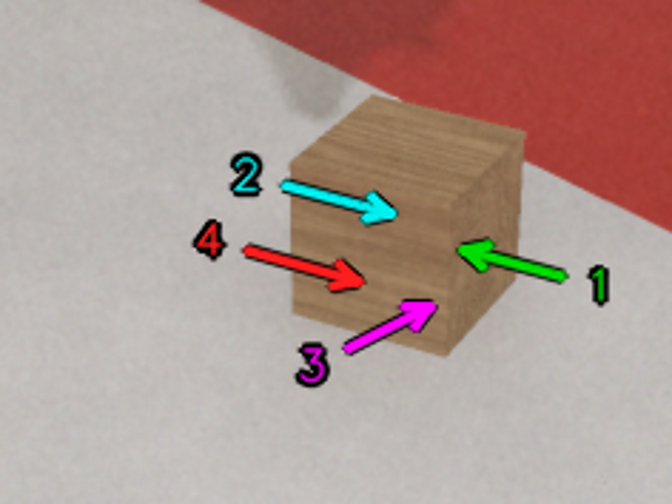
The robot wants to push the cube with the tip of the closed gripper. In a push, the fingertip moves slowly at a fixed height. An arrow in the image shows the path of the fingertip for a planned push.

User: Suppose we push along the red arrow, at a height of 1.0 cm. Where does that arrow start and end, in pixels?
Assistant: From [248, 250] to [357, 281]

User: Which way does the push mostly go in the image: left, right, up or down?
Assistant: right

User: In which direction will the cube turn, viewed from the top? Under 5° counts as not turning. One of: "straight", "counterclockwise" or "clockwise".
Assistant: counterclockwise
